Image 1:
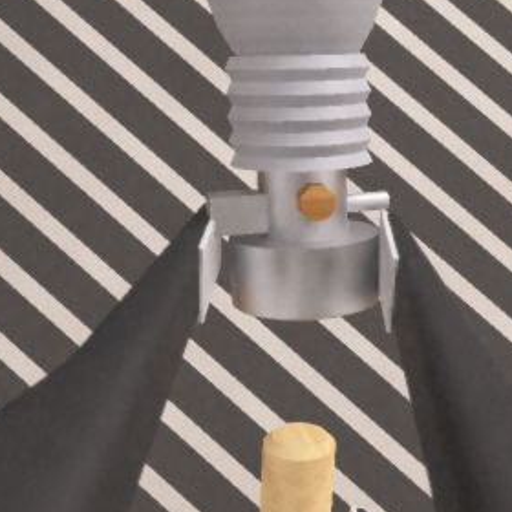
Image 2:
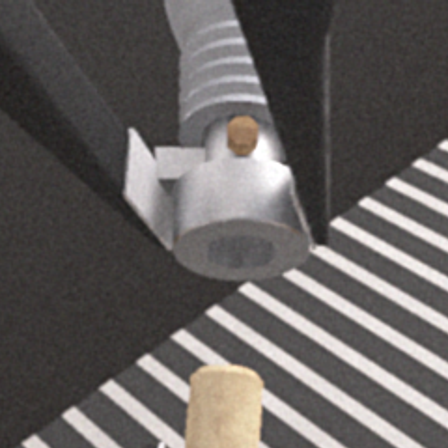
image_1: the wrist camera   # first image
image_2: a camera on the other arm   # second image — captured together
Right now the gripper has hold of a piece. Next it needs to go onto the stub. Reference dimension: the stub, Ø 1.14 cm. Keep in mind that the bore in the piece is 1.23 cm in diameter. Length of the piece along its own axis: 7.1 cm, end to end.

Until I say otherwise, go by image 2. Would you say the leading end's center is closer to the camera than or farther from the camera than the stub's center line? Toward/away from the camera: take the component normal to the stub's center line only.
farther
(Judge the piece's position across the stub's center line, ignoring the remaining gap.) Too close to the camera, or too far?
Too far.
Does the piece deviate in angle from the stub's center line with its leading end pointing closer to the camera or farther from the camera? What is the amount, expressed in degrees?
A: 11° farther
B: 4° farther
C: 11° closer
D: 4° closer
D
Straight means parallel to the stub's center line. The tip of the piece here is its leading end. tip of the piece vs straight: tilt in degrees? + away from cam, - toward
-4°
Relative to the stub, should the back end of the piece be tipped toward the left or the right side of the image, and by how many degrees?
Toward the right side, 4 degrees
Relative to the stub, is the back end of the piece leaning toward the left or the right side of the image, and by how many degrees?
Toward the left side, 4 degrees
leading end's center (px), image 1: [306, 299]
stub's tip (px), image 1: [299, 435]
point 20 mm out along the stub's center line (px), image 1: [306, 314]
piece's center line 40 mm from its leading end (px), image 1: [296, 32]
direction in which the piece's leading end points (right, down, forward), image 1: [0.02, 0.98, 0.21]
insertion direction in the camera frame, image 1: [-0.07, 0.97, 0.25]
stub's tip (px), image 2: [227, 372]
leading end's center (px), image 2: [241, 252]
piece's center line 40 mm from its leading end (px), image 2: [240, 43]
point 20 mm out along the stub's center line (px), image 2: [237, 253]
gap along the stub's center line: 0.0214 m
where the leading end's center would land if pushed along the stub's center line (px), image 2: [231, 377]
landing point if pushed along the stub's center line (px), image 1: [299, 425]
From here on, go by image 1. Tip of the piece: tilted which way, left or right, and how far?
5° to the right
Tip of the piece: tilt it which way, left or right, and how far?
5° to the left
